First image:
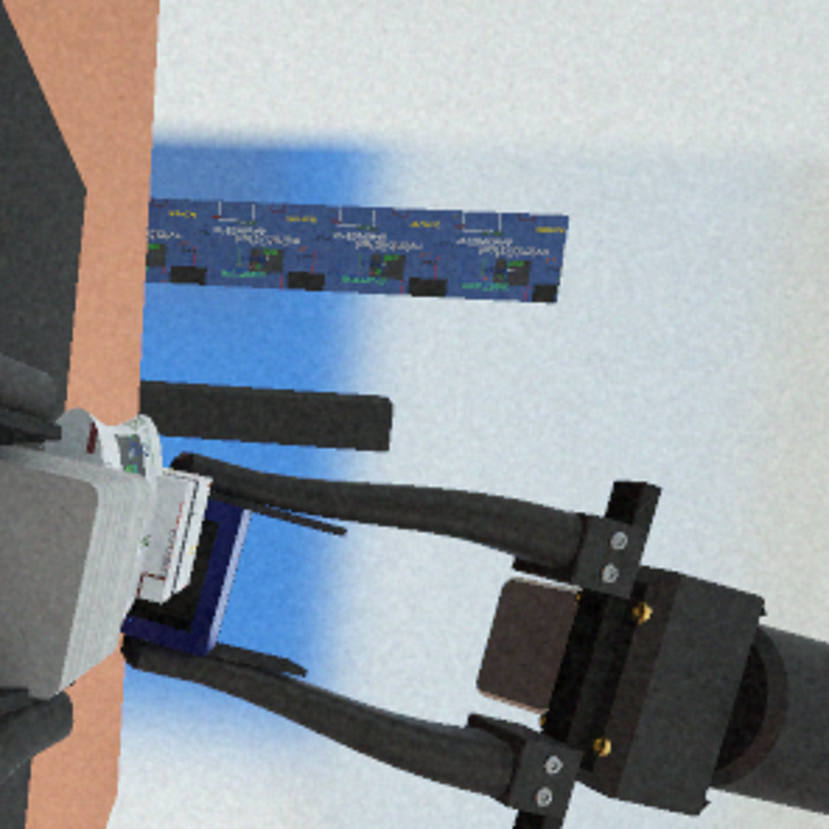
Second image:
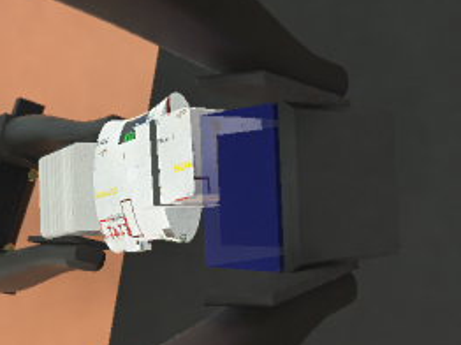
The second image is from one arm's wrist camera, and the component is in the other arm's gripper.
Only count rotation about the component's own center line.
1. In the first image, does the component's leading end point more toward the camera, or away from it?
away
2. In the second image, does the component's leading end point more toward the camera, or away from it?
toward
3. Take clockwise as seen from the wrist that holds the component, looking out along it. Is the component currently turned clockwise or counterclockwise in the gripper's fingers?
clockwise
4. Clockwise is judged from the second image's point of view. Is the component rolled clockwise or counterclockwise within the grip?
counterclockwise
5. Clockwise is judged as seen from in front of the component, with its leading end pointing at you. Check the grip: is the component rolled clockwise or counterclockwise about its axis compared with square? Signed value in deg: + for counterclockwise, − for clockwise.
+17
